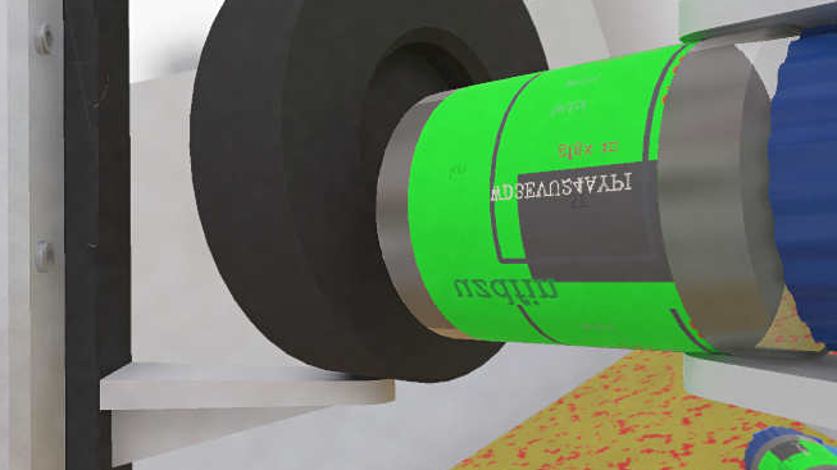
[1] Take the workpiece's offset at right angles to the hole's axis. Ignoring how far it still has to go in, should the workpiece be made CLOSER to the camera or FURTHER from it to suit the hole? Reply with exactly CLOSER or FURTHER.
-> FURTHER
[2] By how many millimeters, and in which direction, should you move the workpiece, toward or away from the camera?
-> 15.8 mm away from the camera
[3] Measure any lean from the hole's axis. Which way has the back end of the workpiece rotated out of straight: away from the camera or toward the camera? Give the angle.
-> Toward the camera, 2°
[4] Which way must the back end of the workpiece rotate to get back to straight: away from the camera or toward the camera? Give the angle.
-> Away from the camera, 2°
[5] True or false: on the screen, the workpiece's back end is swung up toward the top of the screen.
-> True
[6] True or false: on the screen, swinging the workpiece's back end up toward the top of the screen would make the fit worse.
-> True
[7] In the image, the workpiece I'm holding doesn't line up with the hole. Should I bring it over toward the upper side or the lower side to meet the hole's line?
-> upper
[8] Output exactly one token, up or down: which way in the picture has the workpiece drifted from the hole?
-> down
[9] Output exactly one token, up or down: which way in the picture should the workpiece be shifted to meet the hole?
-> up
